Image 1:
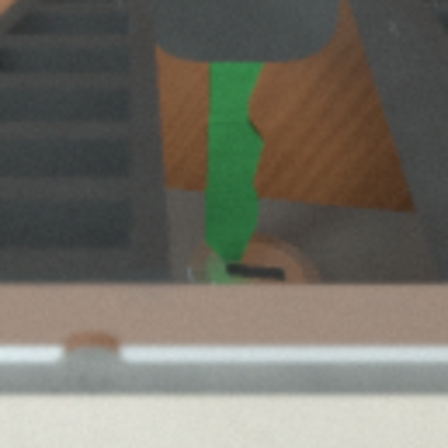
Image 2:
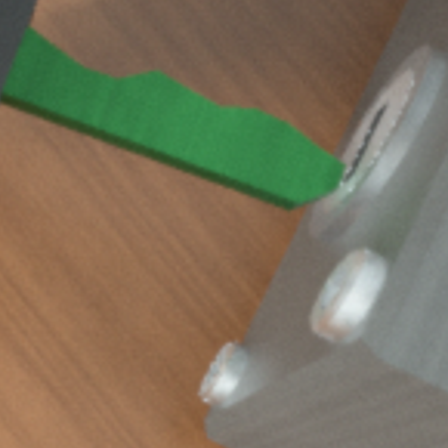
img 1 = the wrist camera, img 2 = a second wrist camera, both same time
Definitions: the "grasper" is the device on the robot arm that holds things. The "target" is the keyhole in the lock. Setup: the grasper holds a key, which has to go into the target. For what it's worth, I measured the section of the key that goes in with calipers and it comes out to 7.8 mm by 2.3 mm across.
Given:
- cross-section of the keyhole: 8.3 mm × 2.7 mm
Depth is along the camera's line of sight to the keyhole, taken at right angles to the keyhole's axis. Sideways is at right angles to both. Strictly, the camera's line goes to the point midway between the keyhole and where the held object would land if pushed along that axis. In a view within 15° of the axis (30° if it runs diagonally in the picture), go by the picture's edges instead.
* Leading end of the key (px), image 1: (232, 256)
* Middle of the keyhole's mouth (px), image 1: (255, 272)
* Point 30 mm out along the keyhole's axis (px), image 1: (290, 80)
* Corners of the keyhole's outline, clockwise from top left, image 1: (225, 262), (283, 268), (286, 281), (226, 275)
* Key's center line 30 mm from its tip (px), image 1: (239, 68)
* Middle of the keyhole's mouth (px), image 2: (366, 143)
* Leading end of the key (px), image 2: (337, 180)
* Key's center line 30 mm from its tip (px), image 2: (34, 68)
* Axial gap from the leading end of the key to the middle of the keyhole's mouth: 0 mm
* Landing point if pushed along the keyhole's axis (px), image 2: (340, 182)
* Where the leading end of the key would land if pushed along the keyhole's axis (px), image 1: (231, 258)

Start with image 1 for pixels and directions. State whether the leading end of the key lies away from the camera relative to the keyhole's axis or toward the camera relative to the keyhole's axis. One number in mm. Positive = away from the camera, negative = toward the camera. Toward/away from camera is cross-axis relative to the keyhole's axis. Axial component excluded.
2

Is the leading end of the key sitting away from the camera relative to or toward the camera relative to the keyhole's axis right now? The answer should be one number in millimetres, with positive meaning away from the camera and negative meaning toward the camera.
2

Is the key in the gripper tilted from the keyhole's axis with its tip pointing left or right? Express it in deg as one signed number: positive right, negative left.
6

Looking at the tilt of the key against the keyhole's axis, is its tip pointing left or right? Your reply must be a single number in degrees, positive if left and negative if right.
-6

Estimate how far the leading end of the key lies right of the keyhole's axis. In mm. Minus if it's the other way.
-4

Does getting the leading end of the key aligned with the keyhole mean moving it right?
Yes

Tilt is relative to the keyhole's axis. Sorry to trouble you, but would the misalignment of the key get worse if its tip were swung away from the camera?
Yes

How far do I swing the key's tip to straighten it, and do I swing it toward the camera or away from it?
3°, toward the camera
